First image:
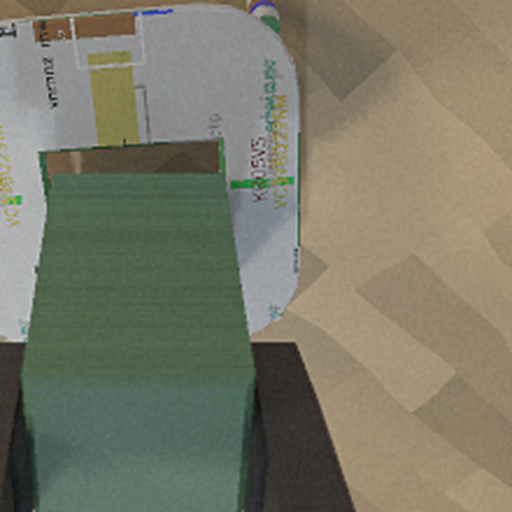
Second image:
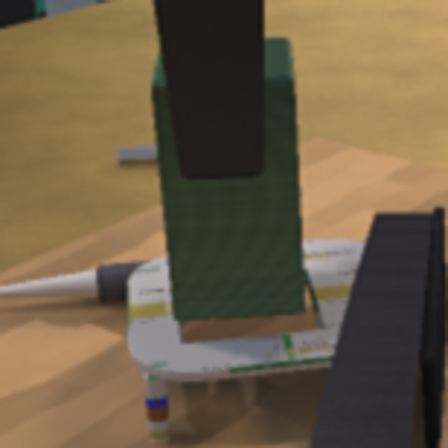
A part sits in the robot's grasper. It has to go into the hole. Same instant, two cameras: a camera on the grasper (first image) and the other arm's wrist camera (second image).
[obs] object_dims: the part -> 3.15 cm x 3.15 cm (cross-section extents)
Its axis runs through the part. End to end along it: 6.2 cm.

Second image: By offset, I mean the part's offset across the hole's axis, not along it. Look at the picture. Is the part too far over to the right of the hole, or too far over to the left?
left
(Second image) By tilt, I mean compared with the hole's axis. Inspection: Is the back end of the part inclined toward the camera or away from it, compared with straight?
The back end is inclined 2° toward the camera.
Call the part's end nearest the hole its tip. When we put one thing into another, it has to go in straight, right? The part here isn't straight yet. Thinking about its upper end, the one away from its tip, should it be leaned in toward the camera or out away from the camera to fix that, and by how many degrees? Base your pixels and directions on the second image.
Out away from the camera, 2 degrees.
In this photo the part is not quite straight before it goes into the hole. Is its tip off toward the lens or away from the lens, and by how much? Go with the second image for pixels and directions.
Away from the lens, 2°
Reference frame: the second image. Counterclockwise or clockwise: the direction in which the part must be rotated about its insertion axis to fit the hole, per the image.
counterclockwise
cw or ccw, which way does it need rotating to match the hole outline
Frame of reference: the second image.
ccw
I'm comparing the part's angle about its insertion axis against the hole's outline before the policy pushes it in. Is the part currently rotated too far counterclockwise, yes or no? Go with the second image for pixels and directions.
No.
